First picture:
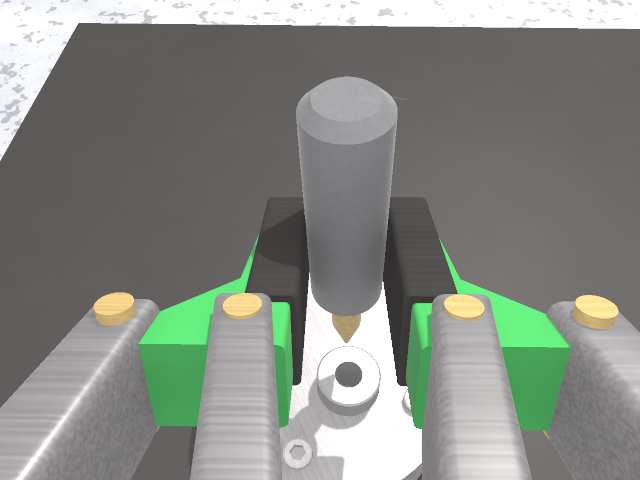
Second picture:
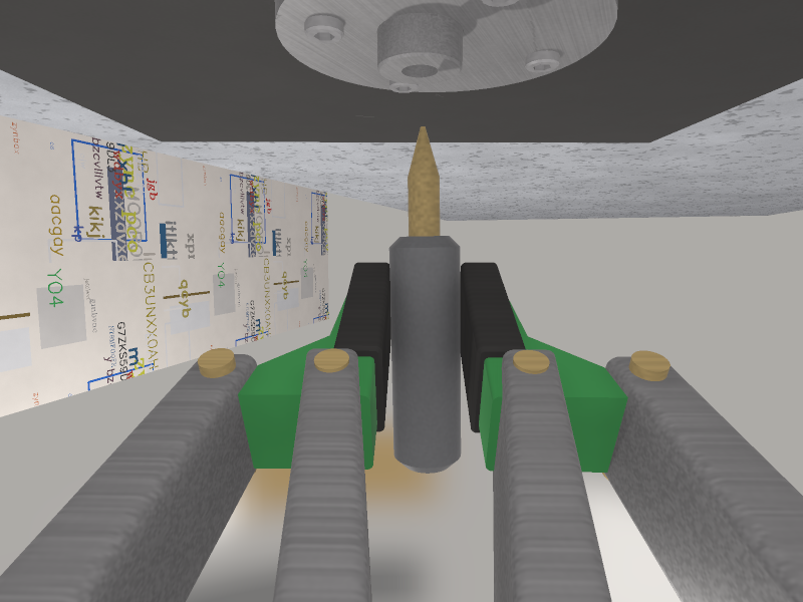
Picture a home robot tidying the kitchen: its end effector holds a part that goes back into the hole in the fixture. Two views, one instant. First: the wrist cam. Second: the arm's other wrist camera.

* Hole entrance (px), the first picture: (348, 374)
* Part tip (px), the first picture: (346, 341)
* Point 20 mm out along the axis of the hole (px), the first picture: (351, 332)
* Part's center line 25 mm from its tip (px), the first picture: (346, 276)
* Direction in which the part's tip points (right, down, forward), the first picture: [0.04, 0.63, 0.78]
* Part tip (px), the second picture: (422, 127)
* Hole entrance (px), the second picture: (419, 71)
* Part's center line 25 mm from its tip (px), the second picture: (424, 263)
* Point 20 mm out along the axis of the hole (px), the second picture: (419, 188)
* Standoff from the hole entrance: 8.4 mm
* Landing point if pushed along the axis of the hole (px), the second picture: (423, 79)
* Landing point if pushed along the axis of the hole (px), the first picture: (345, 358)

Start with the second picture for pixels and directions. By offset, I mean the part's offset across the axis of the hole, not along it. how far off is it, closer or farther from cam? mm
farther, 3.9 mm

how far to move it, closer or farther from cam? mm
closer, 3.9 mm

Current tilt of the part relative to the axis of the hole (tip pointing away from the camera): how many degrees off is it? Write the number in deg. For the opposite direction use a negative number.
-1

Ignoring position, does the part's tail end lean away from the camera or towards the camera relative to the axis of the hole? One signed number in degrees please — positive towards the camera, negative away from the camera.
-1

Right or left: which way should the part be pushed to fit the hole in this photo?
It should be pushed to the left.

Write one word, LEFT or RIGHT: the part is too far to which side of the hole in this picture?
RIGHT

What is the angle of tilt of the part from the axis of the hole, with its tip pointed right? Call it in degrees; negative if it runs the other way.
-1

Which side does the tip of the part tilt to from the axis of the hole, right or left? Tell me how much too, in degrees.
1° left

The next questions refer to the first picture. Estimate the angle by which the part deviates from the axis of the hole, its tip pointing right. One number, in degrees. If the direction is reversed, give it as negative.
+1
